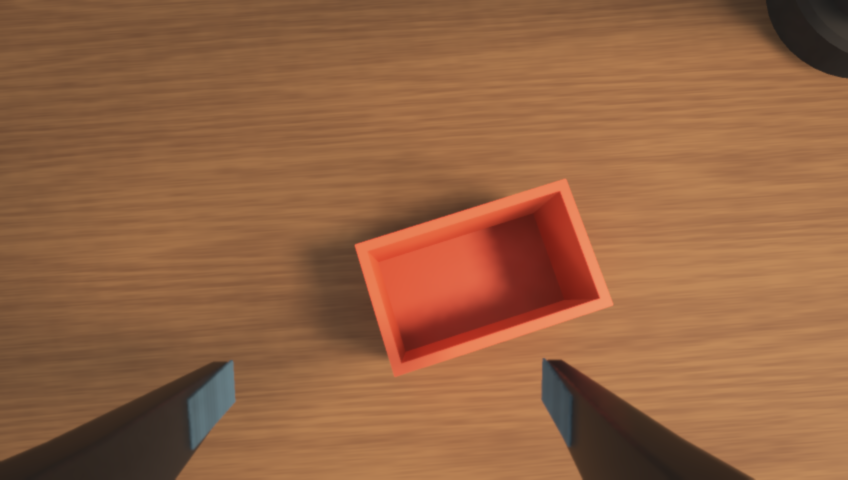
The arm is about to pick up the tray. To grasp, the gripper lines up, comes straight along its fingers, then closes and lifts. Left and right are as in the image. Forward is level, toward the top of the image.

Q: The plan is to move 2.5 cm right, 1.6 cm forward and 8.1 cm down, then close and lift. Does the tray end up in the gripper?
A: No

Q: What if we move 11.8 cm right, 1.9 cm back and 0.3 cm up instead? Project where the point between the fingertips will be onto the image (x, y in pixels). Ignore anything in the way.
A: [812, 451]

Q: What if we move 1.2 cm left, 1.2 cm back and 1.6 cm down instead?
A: [354, 409]
